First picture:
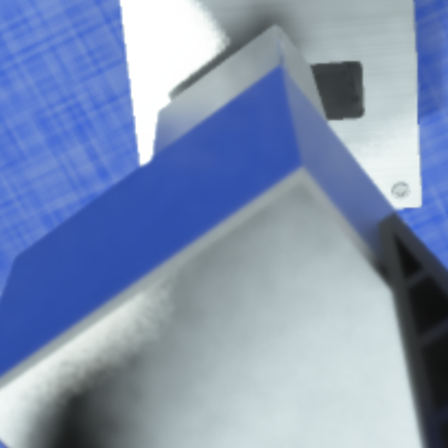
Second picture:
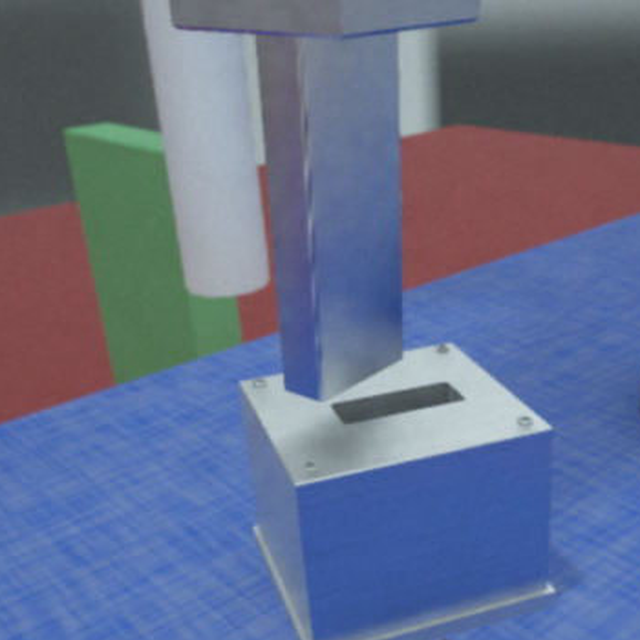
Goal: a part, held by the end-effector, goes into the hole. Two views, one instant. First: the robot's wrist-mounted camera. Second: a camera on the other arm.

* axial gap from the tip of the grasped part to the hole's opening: 10 mm
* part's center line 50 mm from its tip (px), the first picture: (239, 176)
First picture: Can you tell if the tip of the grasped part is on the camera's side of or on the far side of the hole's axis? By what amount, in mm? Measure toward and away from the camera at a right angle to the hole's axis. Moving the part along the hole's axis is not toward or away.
camera's side, 5 mm
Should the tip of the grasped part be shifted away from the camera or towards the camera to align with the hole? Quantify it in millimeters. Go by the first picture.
away, 5 mm
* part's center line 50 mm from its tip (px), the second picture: (337, 195)
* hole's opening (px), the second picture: (397, 402)
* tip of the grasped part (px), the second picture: (345, 373)
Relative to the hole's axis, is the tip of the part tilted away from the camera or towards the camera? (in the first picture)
towards
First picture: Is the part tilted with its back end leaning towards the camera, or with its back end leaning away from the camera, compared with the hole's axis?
away
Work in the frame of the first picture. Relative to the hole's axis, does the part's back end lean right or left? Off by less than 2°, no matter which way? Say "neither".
neither
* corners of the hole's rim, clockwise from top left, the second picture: (328, 404), (447, 380), (467, 400), (344, 425)
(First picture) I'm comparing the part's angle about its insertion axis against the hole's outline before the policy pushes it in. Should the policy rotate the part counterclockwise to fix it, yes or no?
No.
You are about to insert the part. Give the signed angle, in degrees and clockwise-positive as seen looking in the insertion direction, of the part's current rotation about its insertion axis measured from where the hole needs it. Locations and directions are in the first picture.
-33°
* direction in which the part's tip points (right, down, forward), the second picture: [0.01, 0.88, 0.48]
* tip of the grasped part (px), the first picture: (233, 91)
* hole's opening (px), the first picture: (288, 95)
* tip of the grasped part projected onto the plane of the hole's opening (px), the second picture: (348, 403)
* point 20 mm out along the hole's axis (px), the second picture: (394, 336)
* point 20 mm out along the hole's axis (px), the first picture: (292, 122)
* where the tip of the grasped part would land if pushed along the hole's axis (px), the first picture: (233, 79)
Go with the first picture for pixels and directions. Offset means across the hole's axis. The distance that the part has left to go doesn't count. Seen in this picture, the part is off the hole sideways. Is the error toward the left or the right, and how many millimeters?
Toward the left, 13 mm
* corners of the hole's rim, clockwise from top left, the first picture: (211, 72), (361, 60), (364, 117), (217, 129)
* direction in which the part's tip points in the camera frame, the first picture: [0.01, -0.32, 0.95]
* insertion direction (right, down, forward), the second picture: [0.05, 0.89, 0.46]
